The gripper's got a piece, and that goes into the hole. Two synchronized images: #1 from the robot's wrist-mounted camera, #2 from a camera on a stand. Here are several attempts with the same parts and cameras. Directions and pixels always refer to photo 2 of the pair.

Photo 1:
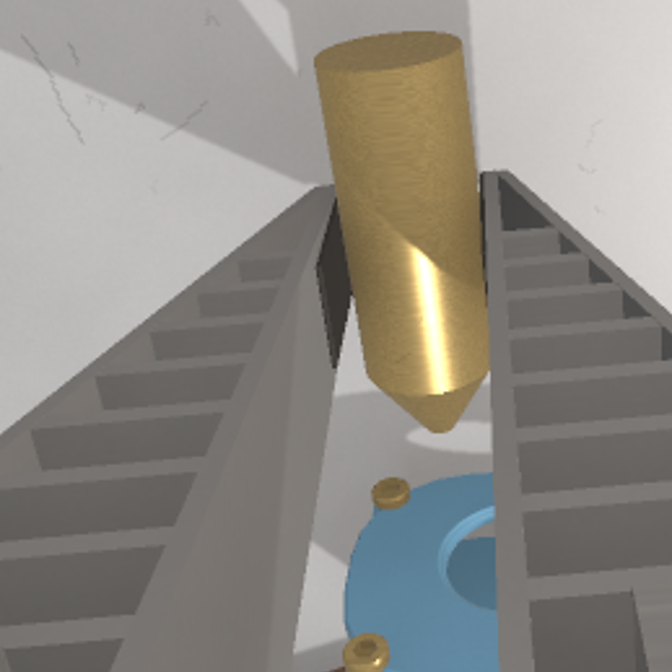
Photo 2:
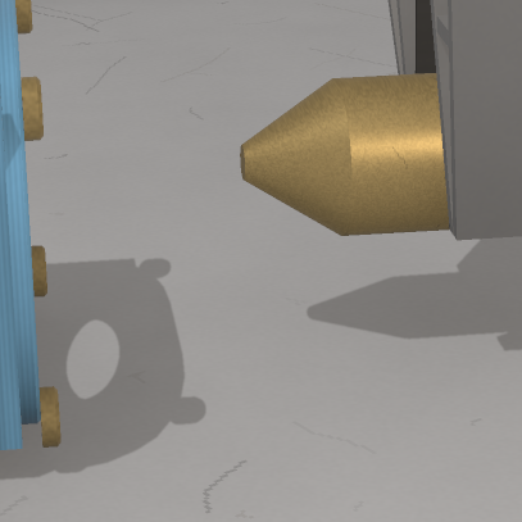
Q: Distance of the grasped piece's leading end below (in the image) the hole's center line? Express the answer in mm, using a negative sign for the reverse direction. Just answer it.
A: -5
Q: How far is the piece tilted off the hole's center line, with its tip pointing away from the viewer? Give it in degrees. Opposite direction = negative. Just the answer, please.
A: -1
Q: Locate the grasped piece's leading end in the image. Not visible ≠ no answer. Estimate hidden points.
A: (242, 162)
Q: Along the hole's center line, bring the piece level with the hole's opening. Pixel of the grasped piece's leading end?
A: (25, 175)

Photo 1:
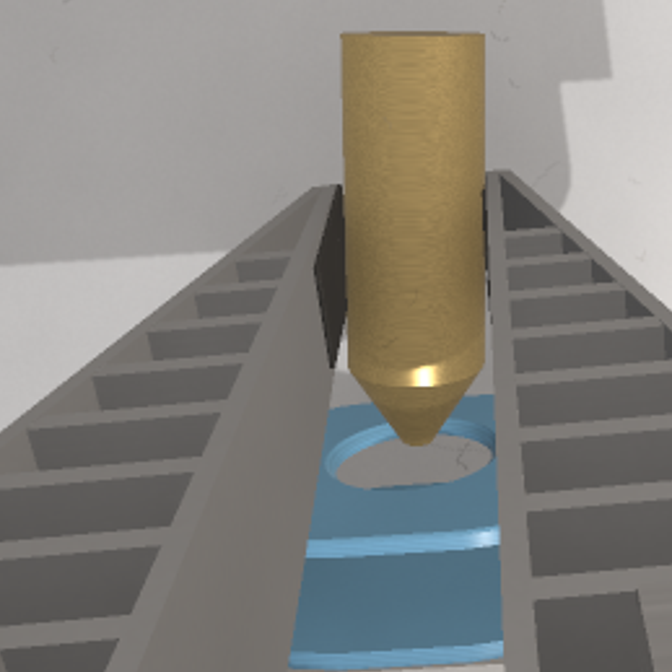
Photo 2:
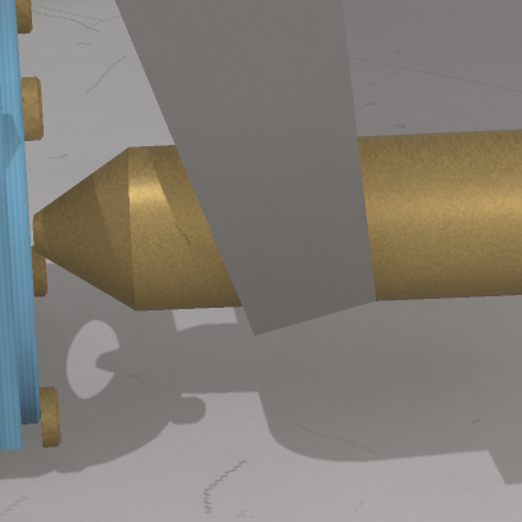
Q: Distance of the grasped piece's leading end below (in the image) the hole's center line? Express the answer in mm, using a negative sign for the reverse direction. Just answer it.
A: 2
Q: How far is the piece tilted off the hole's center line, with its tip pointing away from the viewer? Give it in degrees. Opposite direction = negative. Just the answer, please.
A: 5
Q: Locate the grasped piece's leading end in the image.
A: (34, 233)
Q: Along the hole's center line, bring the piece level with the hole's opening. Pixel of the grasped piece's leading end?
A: (29, 233)

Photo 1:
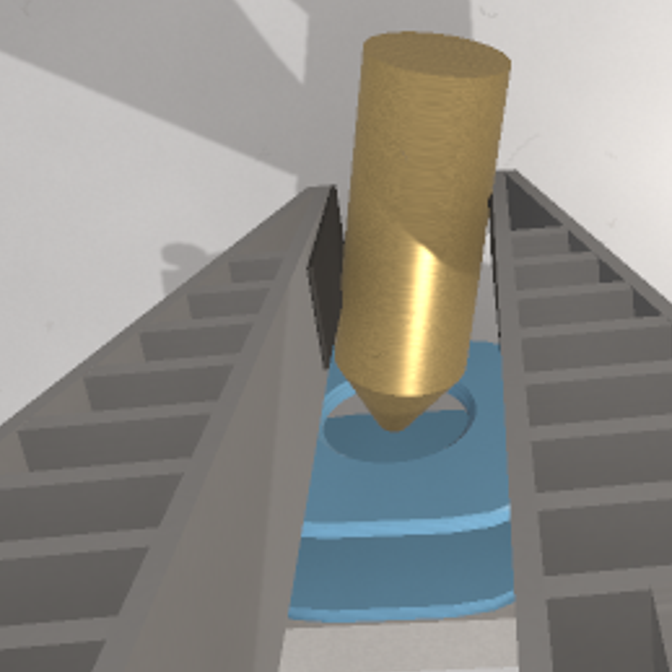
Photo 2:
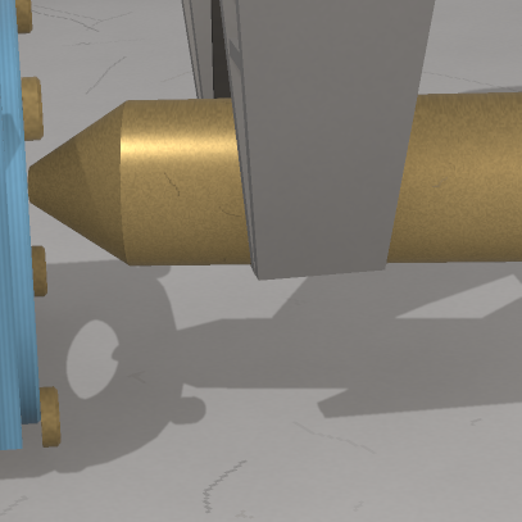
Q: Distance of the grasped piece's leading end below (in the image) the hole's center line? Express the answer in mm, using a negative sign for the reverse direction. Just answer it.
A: -3
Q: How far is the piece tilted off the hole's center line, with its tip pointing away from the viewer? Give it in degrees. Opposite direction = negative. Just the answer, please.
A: 9
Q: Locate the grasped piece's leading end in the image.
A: (30, 184)
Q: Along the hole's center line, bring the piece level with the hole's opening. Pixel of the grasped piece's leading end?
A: (26, 184)
